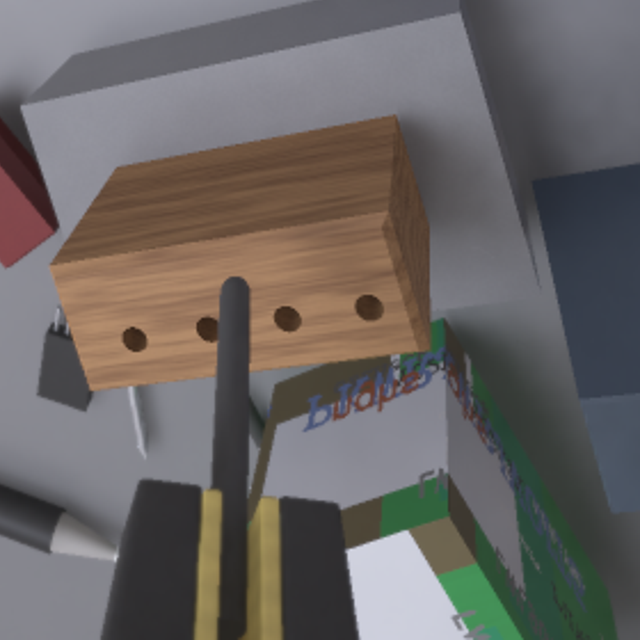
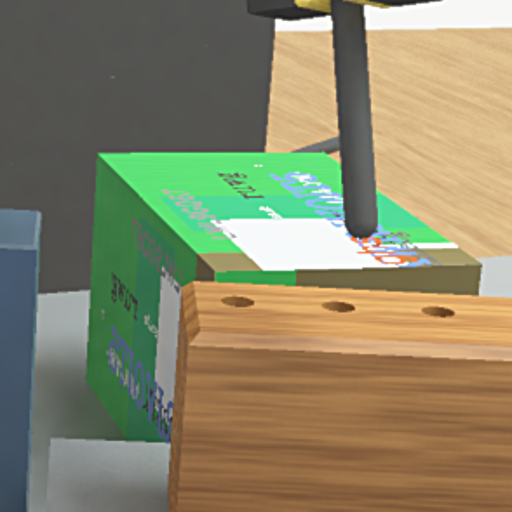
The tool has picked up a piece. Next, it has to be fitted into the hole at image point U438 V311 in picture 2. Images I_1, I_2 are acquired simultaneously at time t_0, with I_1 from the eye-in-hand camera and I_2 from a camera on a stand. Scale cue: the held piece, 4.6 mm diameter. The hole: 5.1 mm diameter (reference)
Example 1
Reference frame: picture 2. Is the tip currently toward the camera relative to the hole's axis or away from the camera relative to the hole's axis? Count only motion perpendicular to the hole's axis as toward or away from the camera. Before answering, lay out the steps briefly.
Picture 2: tip at (362, 239), hole at (438, 311)
Picture 1: tip at (235, 279), hole at (209, 329)
Let g be the gap along the axis, d the offset away from picture 2's camera, and s the offset to the right in picture 2
s ≈ -11.9 mm
In picture 2 it looks 8.7 mm out along the axis: 0.95 g + 0.3 d + 0.01 s = 8.7
In picture 1 it looks -7.4 mm out along the axis: 0.68 g + 0.66 d + 0.31 s = -7.4
Solving: g = 16.4 mm, d = -22.5 mm
=> toward
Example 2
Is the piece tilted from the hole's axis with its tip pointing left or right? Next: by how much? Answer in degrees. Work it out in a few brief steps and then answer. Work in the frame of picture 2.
Tip at (362, 239)
30 mm back along its center line: (348, 19)
If it were straight, that would be at (384, 20)
The difference has a component of 37.8 px left
At about 7.48 px/mm, that's 37.8 / 7.48 = 5.1 mm
Its tail end leans asin(5.1 / 30) = 10° that way, so its tip points right
=> 10° right
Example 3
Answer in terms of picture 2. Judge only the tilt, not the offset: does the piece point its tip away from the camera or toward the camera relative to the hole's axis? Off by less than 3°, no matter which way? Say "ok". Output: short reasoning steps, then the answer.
If it were straight, the piece would be seen about 74° from end-on
It's seen about 91° from end-on
Its tail end leans 91 - 74 = 17° away from the camera, so its tip points toward the camera
=> toward
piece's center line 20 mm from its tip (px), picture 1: (231, 419)
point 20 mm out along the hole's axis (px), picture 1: (175, 426)
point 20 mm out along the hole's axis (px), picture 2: (453, 182)
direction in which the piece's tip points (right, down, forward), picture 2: [0.07, 1.00, 0.03]
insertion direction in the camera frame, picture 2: [-0.08, 0.94, 0.33]
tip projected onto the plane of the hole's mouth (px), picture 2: (351, 352)
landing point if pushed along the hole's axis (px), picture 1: (257, 214)
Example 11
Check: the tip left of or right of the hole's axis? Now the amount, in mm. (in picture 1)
1.4 mm right
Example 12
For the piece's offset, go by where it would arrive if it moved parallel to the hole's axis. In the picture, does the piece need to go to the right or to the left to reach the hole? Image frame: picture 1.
It needs to go to the left.
